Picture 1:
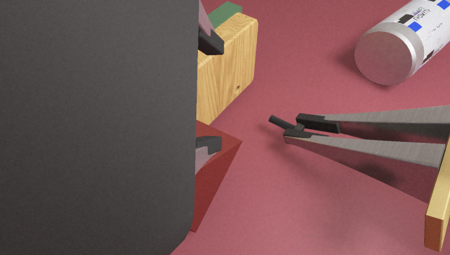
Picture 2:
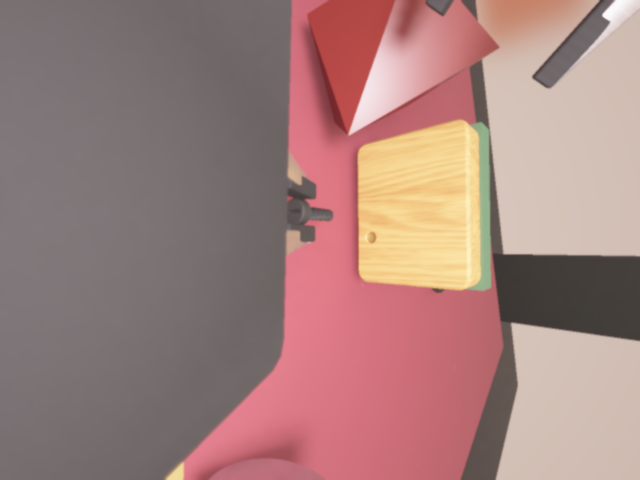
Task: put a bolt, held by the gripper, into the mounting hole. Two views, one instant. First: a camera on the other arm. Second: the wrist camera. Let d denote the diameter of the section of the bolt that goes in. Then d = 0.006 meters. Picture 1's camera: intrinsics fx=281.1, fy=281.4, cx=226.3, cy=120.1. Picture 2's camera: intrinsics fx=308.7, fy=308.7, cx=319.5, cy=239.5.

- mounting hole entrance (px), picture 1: (237, 89)
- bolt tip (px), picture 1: (270, 118)
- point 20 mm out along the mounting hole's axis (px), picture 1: (257, 100)
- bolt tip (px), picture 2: (329, 215)
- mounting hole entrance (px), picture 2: (370, 237)
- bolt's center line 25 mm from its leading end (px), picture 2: (293, 211)
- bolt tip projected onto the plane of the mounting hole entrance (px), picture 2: (371, 219)
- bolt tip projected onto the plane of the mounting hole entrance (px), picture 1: (230, 96)

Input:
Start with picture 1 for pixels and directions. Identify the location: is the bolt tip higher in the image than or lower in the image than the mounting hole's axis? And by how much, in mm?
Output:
lower, 7.6 mm

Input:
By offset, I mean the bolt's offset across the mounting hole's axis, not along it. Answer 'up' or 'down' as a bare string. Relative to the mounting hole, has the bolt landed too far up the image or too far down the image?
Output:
down
